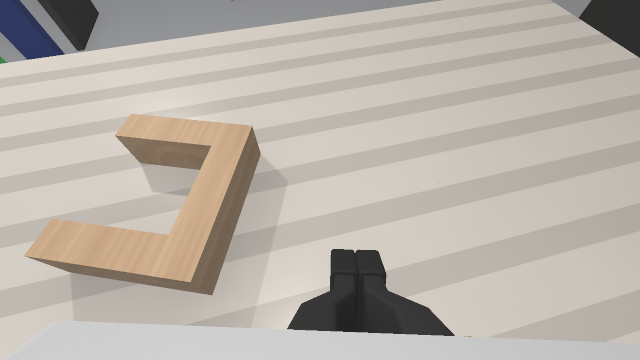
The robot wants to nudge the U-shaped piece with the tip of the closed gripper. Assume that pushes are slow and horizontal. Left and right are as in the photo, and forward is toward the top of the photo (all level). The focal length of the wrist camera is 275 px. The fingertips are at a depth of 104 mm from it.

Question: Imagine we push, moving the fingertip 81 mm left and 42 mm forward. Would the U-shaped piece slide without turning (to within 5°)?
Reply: Yes
